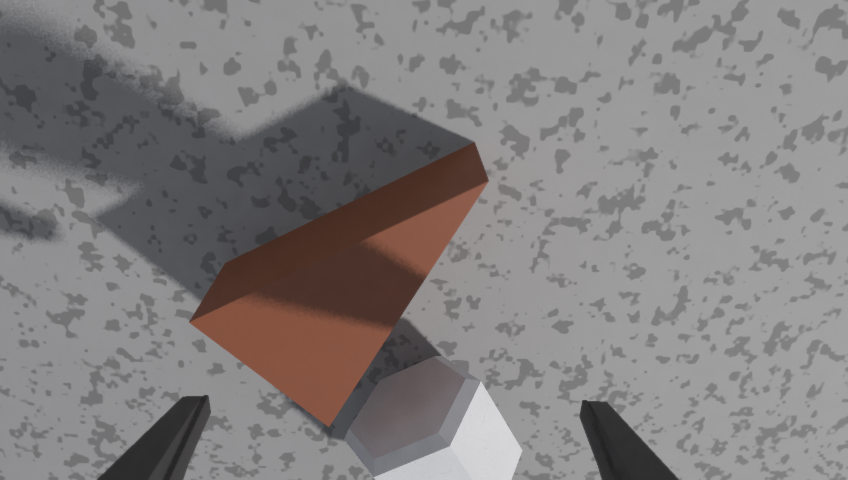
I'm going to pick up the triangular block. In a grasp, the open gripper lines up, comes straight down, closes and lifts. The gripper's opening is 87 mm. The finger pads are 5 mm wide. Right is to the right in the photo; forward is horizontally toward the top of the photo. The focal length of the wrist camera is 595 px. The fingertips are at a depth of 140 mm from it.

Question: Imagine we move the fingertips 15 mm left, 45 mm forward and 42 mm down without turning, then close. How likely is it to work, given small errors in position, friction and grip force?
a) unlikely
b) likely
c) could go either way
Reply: b
